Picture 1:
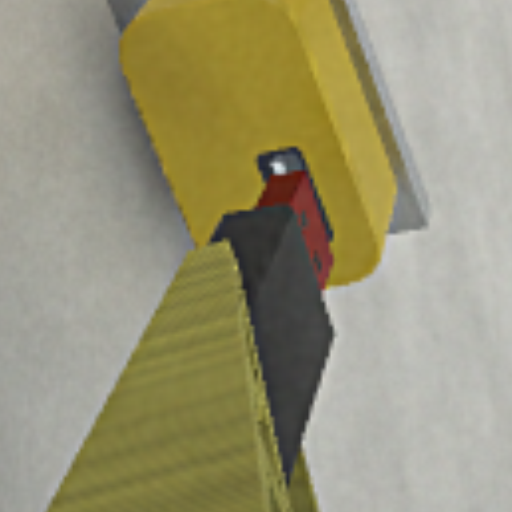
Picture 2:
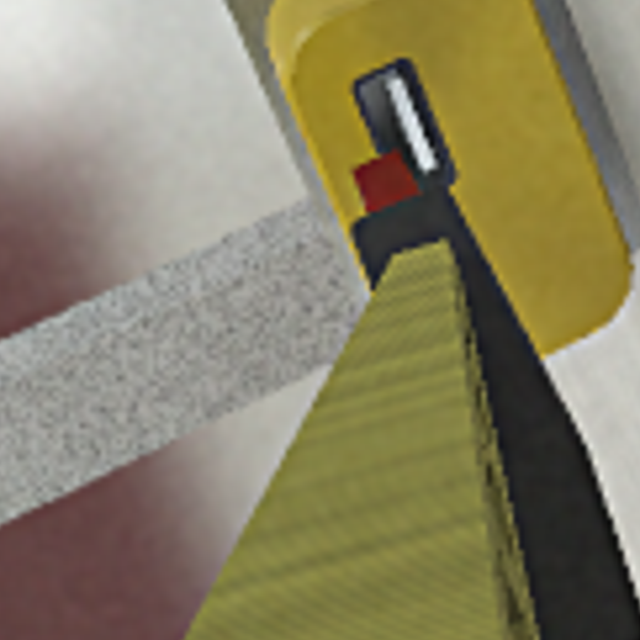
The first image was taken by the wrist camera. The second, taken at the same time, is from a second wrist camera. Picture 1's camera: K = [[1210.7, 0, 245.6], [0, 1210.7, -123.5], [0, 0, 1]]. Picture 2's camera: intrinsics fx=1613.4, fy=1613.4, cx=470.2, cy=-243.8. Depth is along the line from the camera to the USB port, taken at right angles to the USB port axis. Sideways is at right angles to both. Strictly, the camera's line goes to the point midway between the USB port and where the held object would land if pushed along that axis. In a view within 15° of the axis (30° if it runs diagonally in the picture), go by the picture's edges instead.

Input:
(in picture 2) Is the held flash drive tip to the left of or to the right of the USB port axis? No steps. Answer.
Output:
Left

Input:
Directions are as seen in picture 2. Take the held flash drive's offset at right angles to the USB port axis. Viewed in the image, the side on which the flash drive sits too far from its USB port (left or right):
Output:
Left

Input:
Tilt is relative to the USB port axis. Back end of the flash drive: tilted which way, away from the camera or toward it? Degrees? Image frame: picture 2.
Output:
Away from the camera, 3°

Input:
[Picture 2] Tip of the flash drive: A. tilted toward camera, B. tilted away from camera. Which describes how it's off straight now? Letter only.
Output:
A

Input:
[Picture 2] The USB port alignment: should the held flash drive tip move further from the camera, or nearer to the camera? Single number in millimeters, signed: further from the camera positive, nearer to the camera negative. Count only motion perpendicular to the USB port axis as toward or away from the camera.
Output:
-2.2

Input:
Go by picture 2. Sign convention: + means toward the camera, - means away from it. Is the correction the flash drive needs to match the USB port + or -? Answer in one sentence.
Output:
The correction is +.
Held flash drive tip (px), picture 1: [302, 218]
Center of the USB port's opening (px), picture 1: [295, 198]
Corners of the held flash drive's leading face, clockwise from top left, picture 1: [269, 174], [306, 168], [335, 261], [299, 266]
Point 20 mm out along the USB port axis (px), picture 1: [258, 296]
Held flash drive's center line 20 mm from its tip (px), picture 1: [260, 318]
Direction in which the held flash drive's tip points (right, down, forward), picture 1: [0.26, -0.24, 0.94]
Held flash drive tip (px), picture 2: [395, 215]
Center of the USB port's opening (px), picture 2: [404, 132]
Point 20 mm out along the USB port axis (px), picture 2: [454, 223]
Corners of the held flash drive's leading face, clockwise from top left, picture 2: [349, 167], [398, 147], [439, 262], [392, 283]
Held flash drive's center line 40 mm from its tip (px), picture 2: [527, 508]
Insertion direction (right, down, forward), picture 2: [-0.24, -0.15, 0.96]
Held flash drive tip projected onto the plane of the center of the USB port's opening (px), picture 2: [375, 172]
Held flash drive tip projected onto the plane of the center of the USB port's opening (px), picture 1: [317, 175]

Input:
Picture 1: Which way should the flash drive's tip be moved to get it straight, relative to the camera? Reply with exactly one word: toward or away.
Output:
toward

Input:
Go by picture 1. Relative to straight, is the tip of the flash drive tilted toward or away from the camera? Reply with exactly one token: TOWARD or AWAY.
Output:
AWAY
